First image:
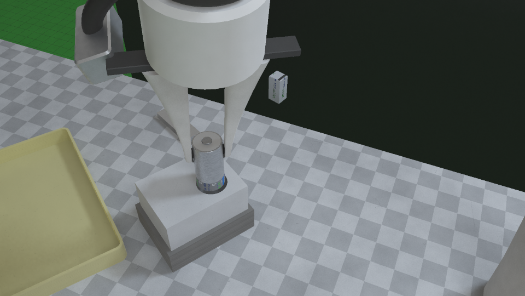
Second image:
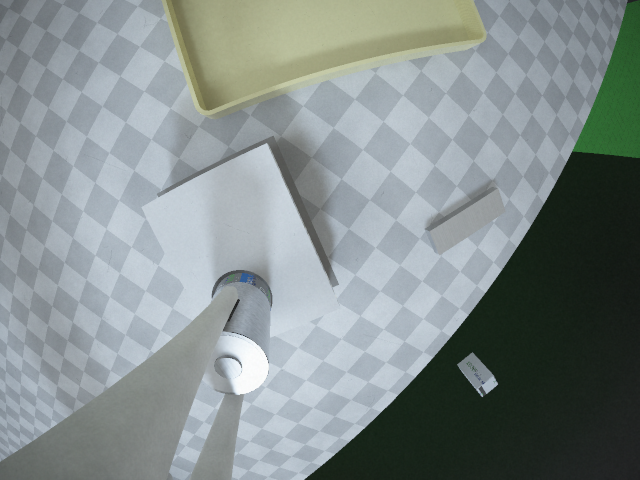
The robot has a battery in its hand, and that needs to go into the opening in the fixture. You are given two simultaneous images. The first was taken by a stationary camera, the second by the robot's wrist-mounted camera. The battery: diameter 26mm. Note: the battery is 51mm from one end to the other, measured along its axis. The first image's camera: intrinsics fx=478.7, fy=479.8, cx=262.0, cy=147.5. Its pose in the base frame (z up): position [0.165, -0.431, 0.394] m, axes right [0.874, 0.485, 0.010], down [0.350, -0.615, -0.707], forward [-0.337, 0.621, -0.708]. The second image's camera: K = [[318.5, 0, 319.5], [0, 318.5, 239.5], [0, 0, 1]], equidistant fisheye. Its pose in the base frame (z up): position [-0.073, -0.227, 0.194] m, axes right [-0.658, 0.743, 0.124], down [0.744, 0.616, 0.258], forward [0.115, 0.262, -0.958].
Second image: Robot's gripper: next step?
It's lined up and straight, so guide it straight in.
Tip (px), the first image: (210, 180)
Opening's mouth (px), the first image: (211, 182)
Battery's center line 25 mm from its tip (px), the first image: (208, 161)
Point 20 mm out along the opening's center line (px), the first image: (210, 167)
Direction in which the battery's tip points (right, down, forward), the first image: [-0.01, 0.71, 0.71]
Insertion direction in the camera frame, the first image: [-0.01, 0.71, 0.71]
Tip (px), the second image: (242, 299)
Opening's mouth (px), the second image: (241, 298)
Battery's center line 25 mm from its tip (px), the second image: (236, 326)
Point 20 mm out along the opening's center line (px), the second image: (236, 320)
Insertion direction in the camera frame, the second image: [-0.12, -0.26, 0.96]
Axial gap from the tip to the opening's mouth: 2 mm
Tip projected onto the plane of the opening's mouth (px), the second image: (243, 297)
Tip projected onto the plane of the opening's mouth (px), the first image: (210, 181)
